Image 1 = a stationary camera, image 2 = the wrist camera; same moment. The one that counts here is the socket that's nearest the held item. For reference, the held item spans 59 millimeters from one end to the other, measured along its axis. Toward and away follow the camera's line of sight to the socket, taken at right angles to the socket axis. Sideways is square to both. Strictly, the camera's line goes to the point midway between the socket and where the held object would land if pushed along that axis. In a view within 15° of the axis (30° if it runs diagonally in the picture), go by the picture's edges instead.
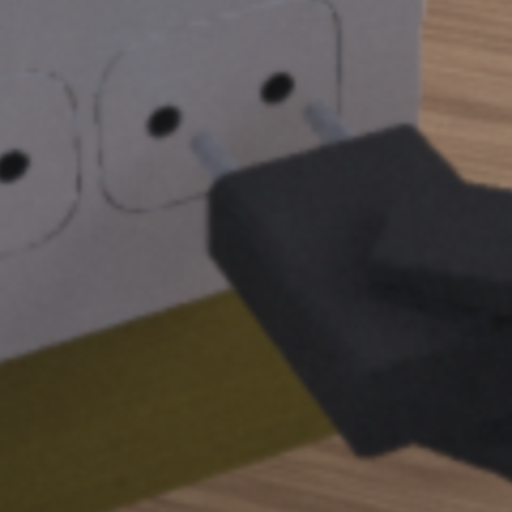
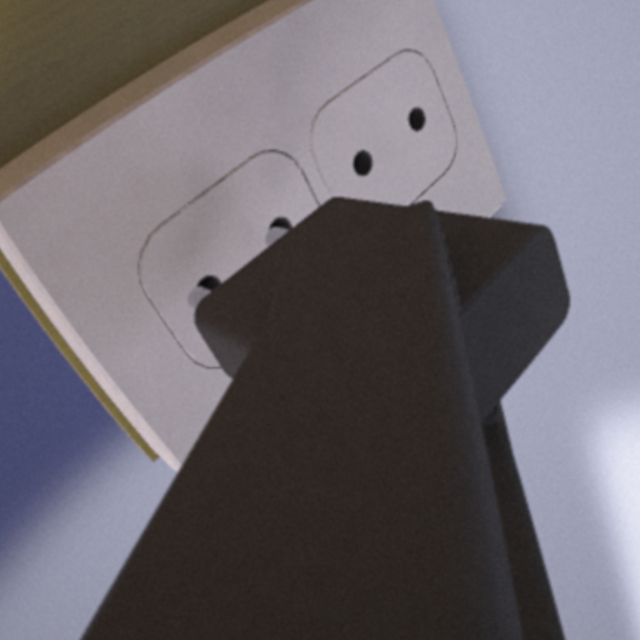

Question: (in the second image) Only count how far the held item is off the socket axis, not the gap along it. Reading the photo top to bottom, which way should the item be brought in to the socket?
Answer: Toward the top
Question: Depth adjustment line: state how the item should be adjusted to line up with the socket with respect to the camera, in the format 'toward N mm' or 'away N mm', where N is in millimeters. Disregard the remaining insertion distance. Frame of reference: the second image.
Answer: away 4 mm
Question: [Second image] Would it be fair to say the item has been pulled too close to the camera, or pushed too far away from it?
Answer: pulled
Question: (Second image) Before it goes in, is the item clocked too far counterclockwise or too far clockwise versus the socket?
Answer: clockwise
